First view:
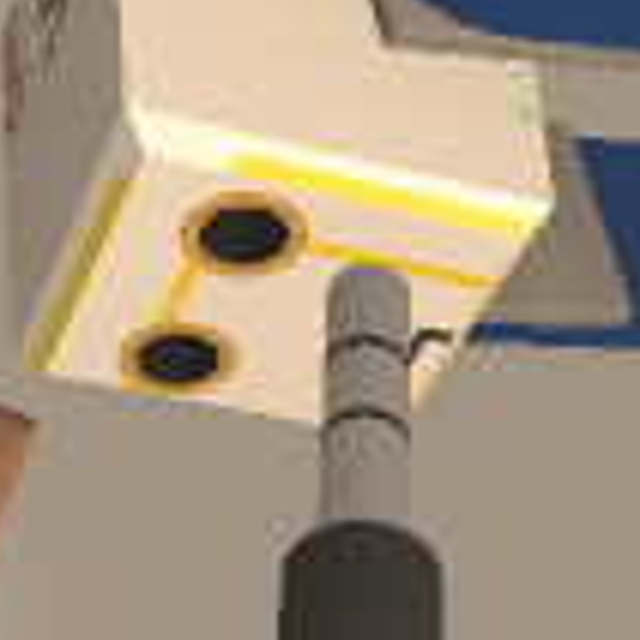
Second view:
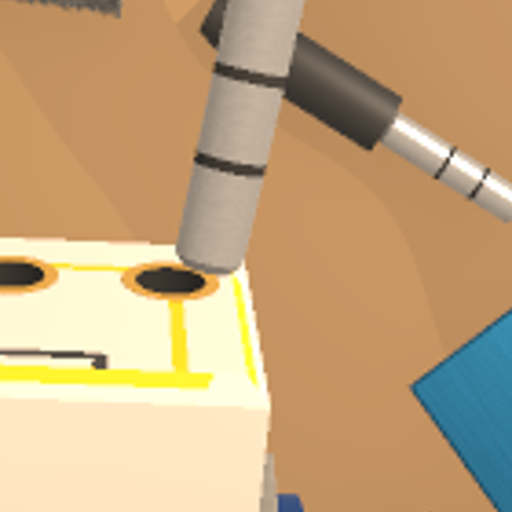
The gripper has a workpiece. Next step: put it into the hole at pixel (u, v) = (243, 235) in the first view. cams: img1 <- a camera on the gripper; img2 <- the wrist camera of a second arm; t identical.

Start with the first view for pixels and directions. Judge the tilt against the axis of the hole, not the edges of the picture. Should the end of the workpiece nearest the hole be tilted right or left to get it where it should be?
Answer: left

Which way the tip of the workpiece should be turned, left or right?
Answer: It should be turned to the left.

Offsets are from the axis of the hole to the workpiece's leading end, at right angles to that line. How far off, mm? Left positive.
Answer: -9.1 mm

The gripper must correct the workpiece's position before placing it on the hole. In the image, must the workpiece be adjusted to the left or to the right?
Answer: To the left

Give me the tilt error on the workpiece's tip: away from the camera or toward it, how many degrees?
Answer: Away from the camera, 12°

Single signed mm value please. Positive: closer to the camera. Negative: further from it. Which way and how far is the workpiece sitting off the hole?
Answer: -1.1

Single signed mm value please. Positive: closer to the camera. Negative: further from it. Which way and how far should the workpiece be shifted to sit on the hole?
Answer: 1.1
